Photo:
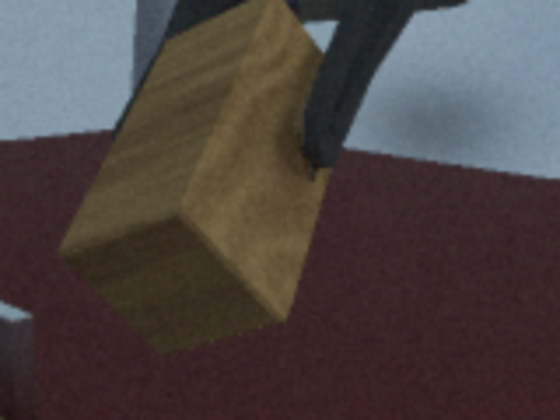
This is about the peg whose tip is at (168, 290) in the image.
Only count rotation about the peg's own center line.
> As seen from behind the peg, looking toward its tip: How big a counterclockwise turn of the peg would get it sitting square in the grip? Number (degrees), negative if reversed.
+19.5
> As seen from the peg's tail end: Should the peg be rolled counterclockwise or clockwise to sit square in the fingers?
counterclockwise
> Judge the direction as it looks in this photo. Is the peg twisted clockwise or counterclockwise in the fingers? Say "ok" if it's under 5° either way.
counterclockwise
